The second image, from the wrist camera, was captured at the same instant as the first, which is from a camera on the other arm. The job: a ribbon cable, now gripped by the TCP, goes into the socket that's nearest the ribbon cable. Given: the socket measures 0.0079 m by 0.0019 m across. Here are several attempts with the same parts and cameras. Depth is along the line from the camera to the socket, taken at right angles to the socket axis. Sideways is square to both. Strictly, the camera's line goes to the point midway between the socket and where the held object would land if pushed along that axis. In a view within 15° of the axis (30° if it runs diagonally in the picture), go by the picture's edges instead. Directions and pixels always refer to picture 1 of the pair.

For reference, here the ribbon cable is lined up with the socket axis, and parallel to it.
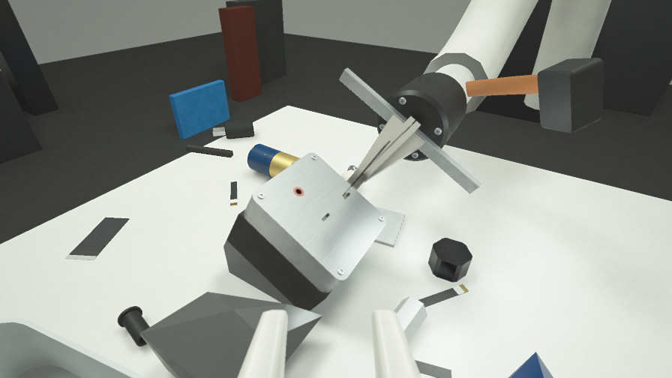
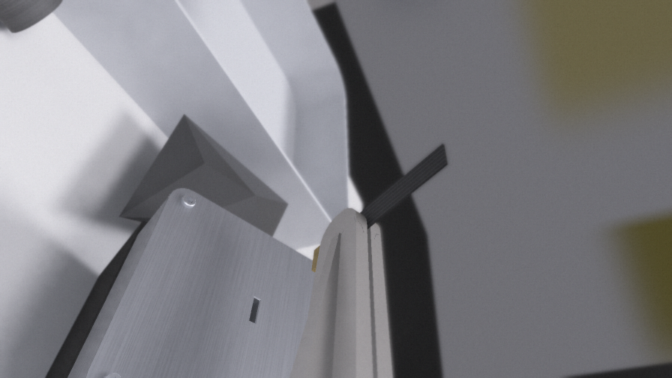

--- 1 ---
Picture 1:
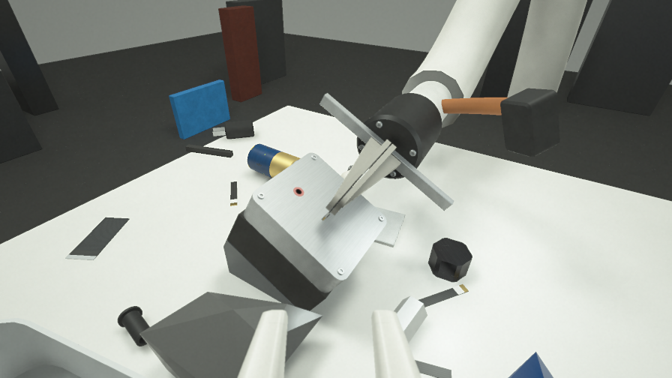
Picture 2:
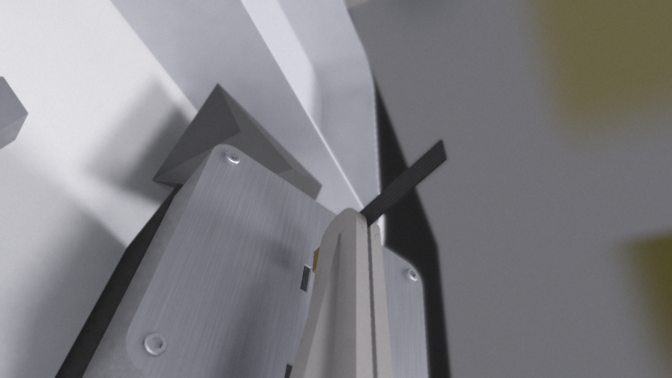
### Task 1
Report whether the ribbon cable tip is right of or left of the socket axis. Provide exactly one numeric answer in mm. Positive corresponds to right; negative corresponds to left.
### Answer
-0.1
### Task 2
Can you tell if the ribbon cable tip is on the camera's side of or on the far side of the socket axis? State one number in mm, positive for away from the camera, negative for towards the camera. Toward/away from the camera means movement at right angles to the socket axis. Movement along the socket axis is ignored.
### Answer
-3.0
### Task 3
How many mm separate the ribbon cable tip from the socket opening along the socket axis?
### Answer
3.3 mm

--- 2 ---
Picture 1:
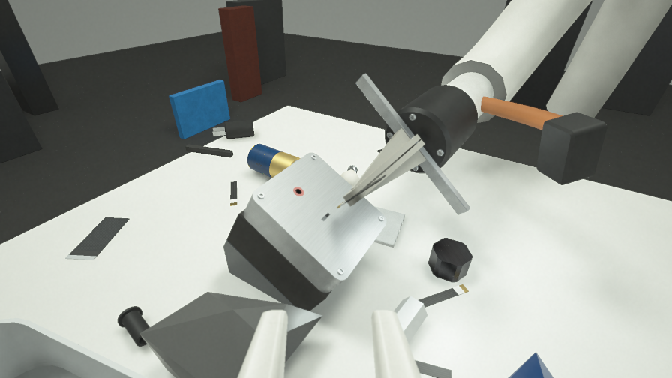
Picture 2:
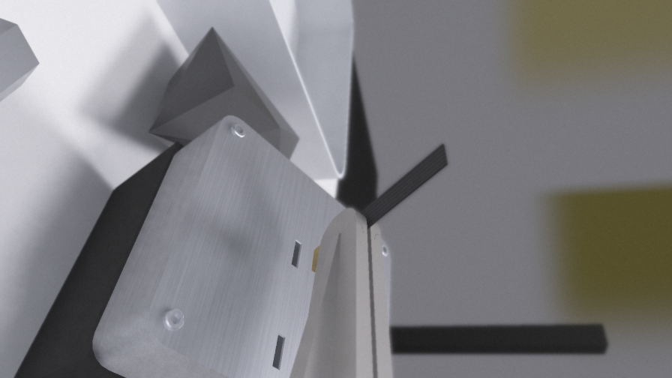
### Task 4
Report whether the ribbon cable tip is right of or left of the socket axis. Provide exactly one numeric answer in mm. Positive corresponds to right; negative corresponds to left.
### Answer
+2.4
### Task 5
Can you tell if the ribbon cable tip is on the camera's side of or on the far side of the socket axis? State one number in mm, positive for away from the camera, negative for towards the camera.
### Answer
+7.3
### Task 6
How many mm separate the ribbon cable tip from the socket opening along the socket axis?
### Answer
9.9 mm

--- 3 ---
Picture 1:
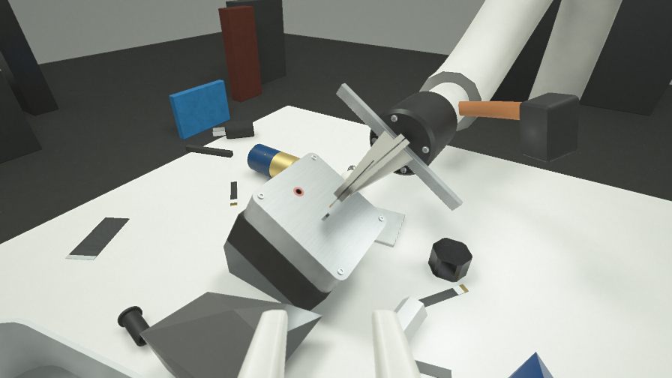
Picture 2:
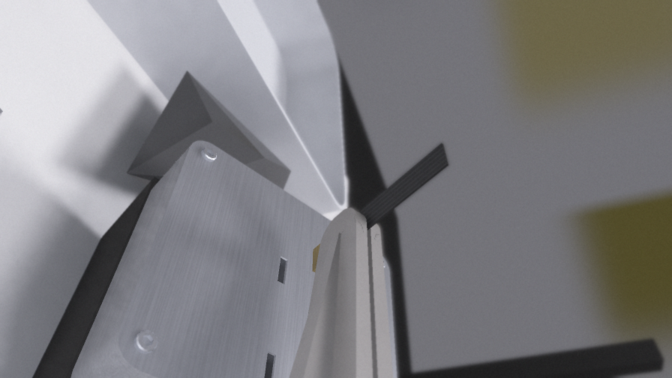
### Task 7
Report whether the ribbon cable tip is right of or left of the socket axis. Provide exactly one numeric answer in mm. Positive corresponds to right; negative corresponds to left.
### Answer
-2.1
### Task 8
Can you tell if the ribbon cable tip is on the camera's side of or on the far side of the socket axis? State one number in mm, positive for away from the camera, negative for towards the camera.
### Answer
+2.3
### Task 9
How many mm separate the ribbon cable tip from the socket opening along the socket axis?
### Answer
10.8 mm

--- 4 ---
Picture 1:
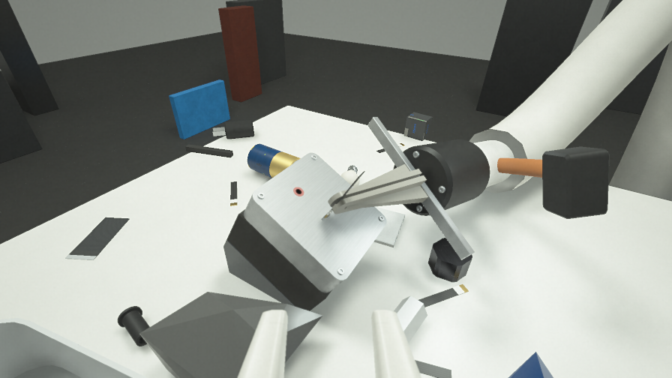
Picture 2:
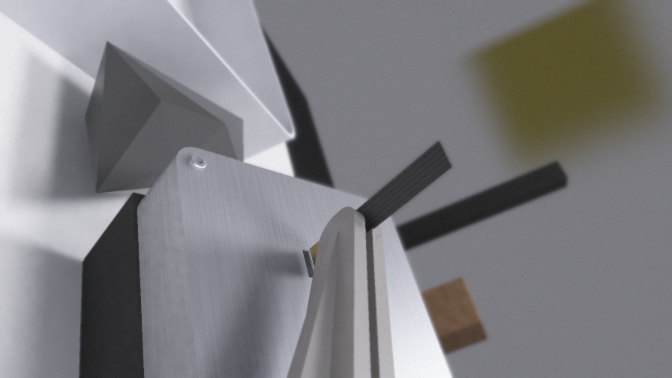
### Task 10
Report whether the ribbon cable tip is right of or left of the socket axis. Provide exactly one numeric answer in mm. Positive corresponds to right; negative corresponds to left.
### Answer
0.0
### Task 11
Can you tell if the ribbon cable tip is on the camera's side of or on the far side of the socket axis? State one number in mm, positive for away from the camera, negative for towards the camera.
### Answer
+0.4
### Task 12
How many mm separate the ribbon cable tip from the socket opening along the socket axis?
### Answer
2.0 mm
